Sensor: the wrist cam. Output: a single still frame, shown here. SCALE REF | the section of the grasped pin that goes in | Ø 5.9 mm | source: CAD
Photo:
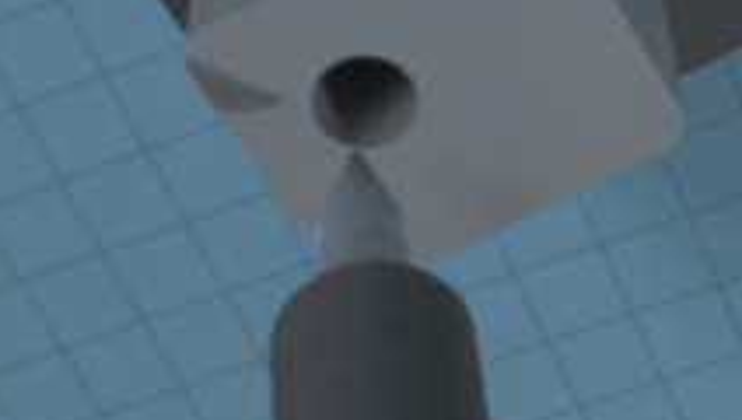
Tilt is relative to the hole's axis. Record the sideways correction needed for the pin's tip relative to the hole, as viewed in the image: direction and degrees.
Right, 3°
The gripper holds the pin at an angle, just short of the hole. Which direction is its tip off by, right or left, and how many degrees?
Left, 3 degrees
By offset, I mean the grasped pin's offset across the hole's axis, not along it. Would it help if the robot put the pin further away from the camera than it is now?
No
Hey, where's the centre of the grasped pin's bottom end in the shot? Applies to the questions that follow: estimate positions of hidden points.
(354, 156)
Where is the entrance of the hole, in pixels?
(364, 102)
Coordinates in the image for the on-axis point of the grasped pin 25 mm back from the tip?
(376, 386)
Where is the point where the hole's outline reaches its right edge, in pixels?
(418, 103)
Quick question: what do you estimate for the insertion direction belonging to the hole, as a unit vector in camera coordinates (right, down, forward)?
[0.00, -0.55, 0.84]
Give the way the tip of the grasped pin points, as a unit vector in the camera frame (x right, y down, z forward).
[-0.06, -0.54, 0.84]
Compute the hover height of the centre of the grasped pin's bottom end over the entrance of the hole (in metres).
0.0057 m
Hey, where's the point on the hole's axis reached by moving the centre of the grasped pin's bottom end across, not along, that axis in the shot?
(364, 148)
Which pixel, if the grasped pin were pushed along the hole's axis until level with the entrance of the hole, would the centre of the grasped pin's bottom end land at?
(355, 110)
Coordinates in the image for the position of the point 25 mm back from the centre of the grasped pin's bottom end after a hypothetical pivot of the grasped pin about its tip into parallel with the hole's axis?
(351, 390)
